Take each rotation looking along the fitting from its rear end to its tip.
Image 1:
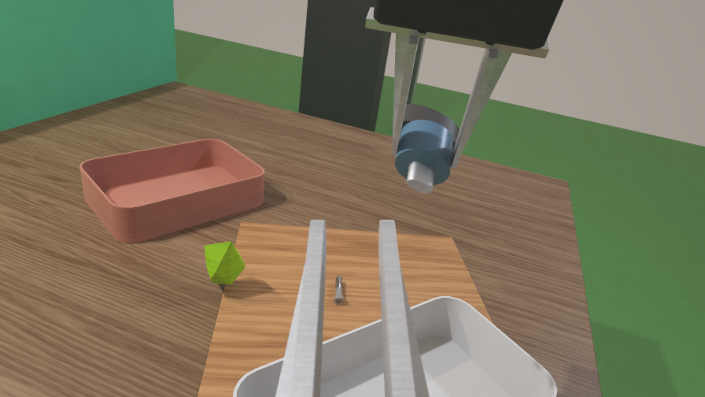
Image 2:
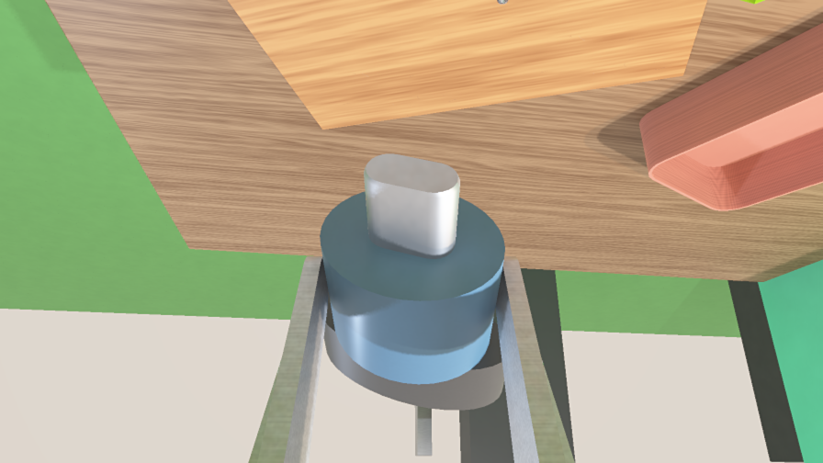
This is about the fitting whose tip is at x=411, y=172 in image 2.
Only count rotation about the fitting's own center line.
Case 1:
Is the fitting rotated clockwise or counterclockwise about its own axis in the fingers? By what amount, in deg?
Counterclockwise, 18°
